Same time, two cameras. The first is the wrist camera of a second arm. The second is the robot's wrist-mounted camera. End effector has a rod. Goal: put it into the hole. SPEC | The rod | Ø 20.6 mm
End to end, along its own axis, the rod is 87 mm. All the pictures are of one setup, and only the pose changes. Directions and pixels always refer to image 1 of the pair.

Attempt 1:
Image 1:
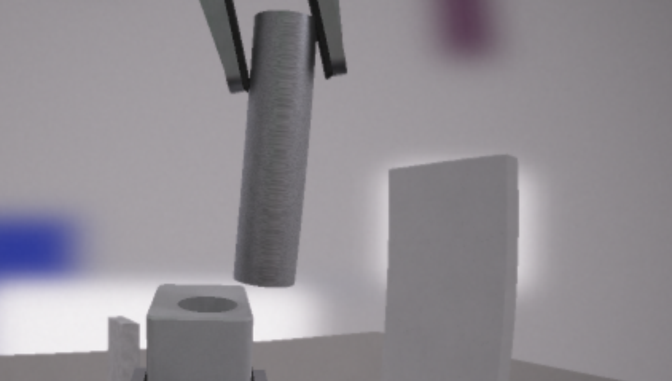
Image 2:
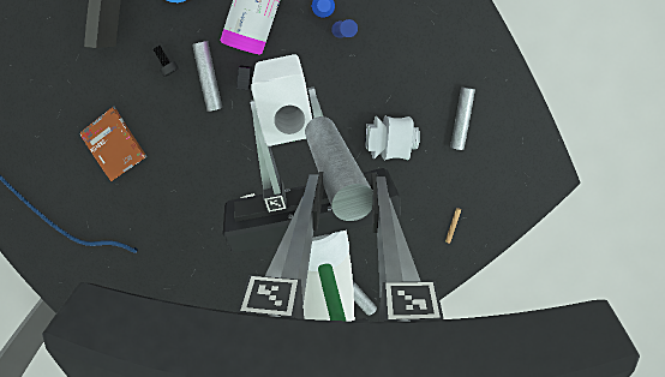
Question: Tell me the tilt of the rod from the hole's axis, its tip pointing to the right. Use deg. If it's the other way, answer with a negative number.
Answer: -3
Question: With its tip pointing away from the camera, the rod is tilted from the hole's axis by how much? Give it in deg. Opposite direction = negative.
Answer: 0
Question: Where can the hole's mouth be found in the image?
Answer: [207, 304]
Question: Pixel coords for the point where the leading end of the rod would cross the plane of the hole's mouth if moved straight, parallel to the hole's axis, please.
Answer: [262, 311]

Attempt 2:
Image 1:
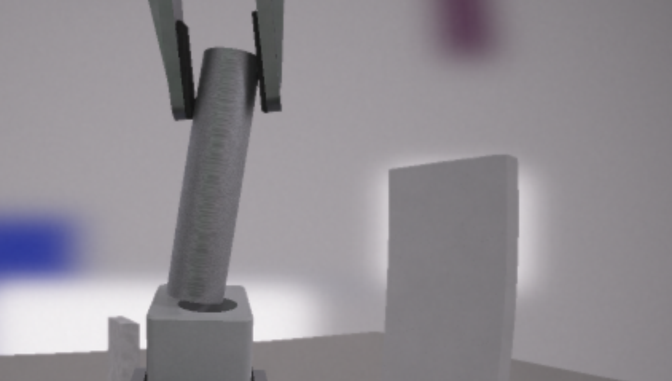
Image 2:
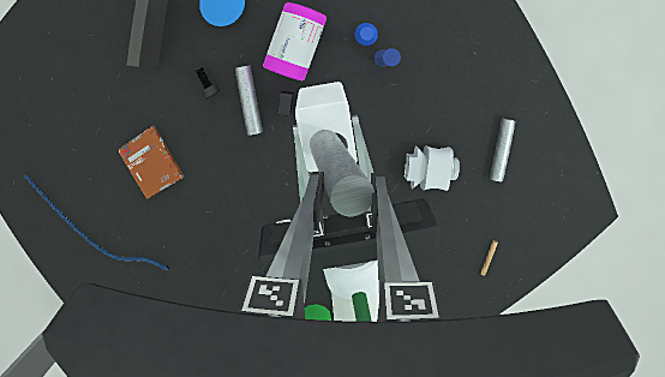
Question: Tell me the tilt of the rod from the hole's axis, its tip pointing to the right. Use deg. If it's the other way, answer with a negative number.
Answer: -8
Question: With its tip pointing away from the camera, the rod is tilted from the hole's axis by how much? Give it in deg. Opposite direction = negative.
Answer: -4
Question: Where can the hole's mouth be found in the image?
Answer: [207, 304]
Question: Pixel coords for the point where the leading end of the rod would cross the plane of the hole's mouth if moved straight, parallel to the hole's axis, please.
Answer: [194, 301]

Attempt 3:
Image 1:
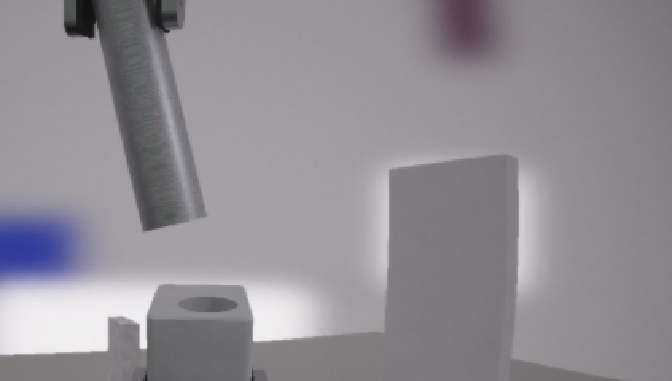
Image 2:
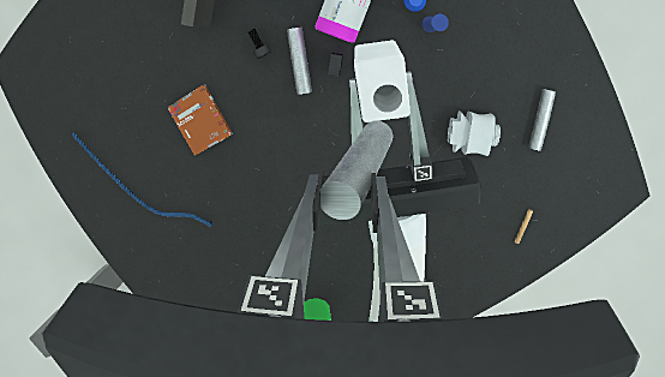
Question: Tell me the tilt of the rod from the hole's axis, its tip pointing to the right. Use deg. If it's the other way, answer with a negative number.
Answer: 14
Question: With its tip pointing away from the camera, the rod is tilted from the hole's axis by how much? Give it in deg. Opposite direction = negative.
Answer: -6
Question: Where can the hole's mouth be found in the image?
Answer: [207, 304]
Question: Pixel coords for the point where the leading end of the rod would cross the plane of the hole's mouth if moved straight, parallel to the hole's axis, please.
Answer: [174, 315]

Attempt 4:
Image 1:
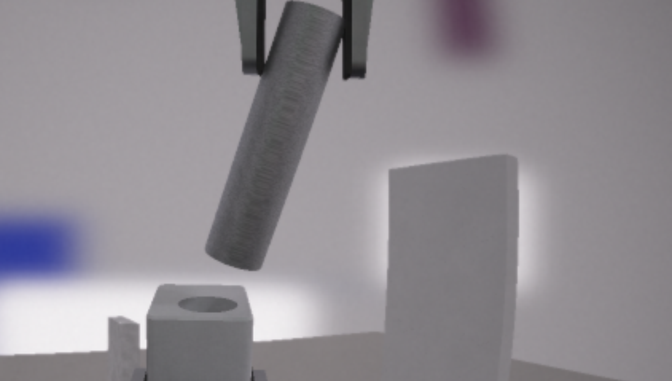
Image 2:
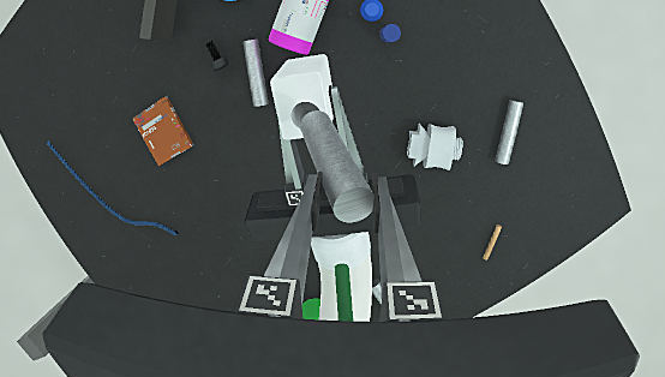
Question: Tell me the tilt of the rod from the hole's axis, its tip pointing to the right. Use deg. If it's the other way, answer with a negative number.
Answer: -17
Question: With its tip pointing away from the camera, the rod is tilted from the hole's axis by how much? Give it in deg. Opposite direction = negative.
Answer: 7
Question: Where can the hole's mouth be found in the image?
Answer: [207, 304]
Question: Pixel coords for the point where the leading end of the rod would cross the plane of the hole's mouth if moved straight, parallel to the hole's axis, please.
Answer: [231, 305]

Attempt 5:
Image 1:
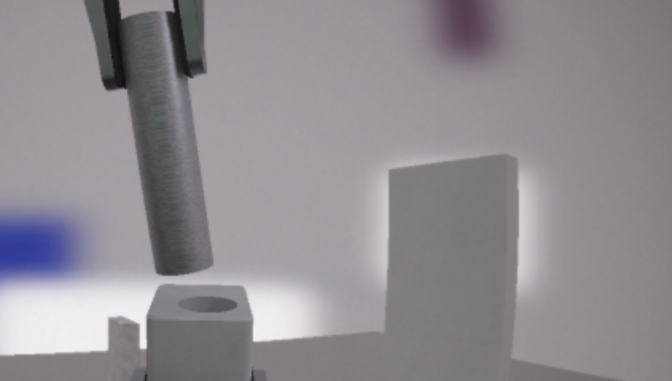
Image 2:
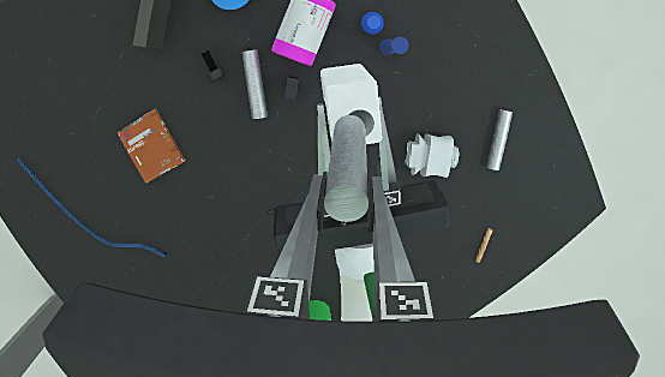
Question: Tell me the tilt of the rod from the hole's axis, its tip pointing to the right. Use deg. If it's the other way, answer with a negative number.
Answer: 9
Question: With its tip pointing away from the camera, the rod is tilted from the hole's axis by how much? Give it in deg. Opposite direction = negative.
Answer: 2
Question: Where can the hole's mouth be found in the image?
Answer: [207, 304]
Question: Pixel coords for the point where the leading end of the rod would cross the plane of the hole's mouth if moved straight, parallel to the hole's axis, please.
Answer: [184, 302]
